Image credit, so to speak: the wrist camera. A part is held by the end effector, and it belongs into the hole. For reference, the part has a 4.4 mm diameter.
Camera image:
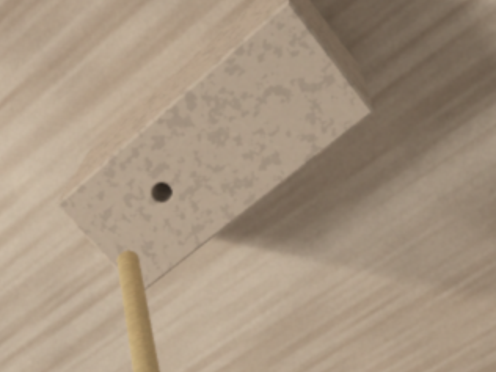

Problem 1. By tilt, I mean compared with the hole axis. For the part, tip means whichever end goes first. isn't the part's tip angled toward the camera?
yes
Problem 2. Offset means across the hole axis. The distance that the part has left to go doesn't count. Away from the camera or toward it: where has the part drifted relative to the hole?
Away from it
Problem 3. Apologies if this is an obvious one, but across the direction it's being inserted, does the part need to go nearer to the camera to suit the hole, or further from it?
nearer
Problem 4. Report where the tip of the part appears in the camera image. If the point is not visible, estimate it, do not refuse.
(128, 259)
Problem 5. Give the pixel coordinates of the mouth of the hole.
(162, 192)
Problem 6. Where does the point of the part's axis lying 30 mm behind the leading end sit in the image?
(142, 344)
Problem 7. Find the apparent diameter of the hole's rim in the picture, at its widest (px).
21 px
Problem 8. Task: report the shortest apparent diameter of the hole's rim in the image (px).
20 px
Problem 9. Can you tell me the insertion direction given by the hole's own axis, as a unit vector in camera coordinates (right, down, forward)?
[0.12, -0.51, 0.85]
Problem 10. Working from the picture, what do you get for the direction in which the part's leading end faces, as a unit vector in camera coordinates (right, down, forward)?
[-0.10, -0.60, 0.79]
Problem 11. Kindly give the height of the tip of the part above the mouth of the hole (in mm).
34 mm
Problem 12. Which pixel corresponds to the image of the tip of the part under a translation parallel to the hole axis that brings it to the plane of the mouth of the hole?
(149, 203)
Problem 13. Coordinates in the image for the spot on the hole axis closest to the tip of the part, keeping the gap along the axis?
(142, 247)
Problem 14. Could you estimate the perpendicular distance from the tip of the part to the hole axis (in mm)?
4 mm
